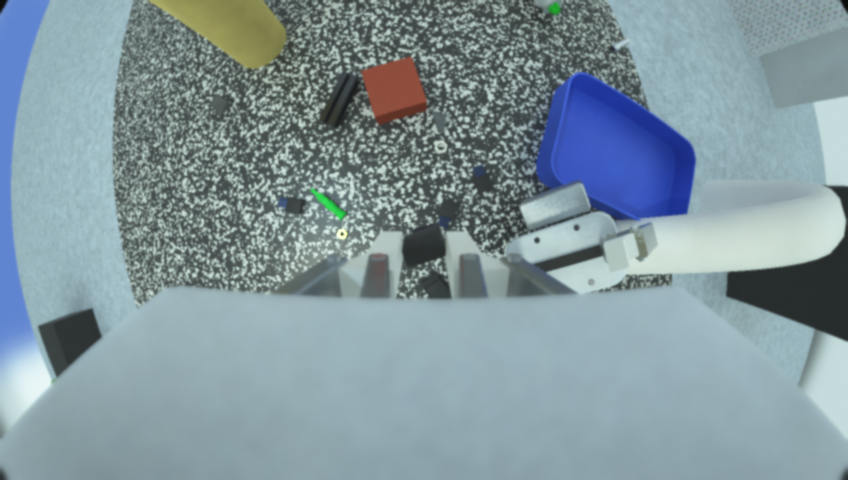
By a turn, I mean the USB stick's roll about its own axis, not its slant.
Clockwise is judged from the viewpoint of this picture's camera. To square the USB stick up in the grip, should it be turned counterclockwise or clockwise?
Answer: Clockwise
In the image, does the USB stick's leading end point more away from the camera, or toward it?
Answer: Away
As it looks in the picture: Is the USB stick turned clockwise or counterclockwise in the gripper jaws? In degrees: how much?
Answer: Counterclockwise, 20°
